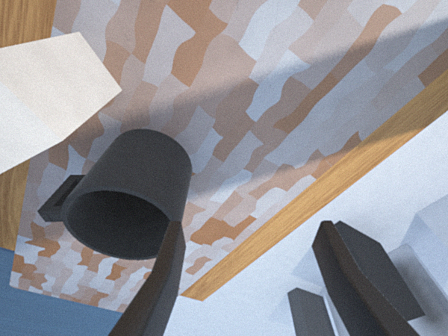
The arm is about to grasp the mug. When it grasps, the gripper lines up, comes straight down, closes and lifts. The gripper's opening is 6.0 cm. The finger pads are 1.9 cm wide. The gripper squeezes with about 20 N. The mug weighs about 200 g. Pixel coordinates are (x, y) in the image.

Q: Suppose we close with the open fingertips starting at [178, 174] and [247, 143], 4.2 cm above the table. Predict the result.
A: A finger hits the mug on the way in.
